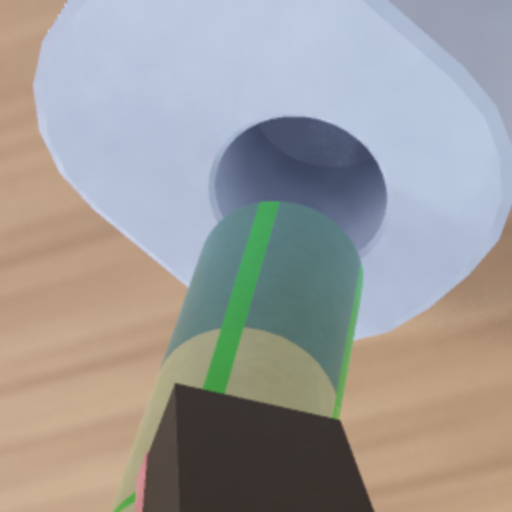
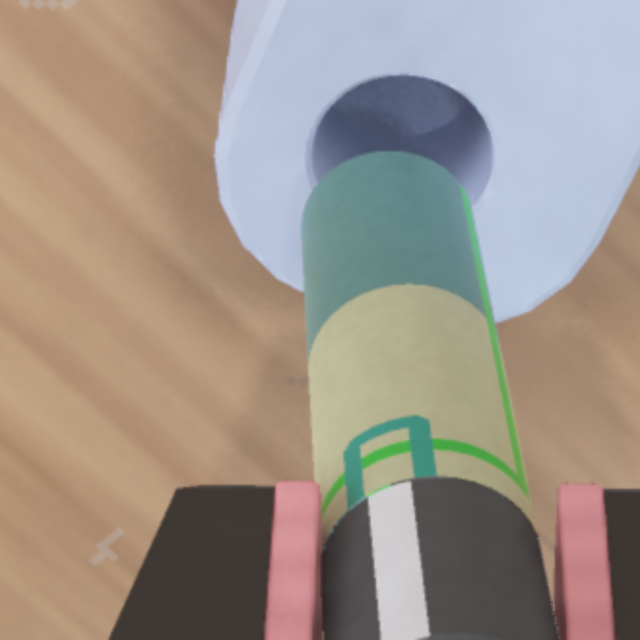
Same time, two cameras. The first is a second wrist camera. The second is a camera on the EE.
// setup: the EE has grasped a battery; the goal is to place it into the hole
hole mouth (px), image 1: (299, 195)
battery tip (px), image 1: (281, 272)
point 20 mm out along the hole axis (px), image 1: (251, 369)
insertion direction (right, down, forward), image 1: [0.19, -0.44, 0.87]
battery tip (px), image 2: (386, 224)
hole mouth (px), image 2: (402, 159)
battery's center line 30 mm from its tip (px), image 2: (426, 532)
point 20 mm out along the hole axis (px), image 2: (407, 328)
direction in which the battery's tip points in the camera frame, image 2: [-0.02, -0.42, 0.90]
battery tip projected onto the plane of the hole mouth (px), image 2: (386, 164)
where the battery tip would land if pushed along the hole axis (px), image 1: (298, 210)
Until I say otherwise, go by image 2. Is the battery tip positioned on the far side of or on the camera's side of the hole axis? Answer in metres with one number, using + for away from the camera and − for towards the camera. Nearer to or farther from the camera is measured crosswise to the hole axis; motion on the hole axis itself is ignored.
0.0003
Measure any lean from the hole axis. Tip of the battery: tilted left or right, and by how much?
Left by 3°
